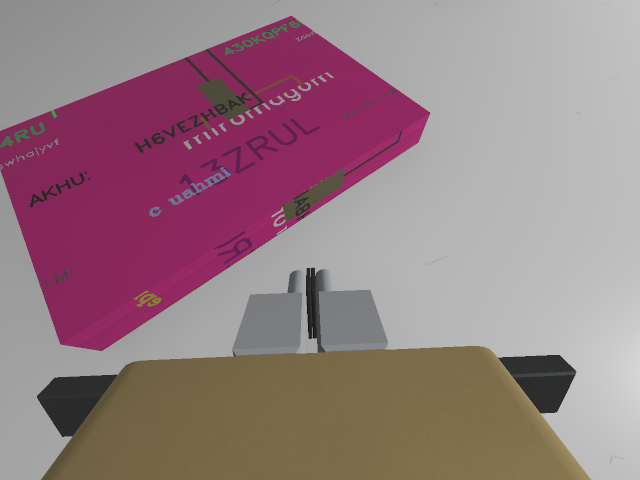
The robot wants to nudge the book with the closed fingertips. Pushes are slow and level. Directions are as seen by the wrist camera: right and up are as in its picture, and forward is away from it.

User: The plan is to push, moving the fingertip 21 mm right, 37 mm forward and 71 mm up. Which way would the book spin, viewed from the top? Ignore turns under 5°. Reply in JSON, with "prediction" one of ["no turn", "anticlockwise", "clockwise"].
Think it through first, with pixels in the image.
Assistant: The push goes from (311, 291) to (353, 144).
In the image, it goes mostly up.
The center of mass is at (221, 139).
The push's line passes right of the center of mass.
Pushing up, right of the center of mass, turns it counterclockwise.
Answer: {"prediction": "anticlockwise"}
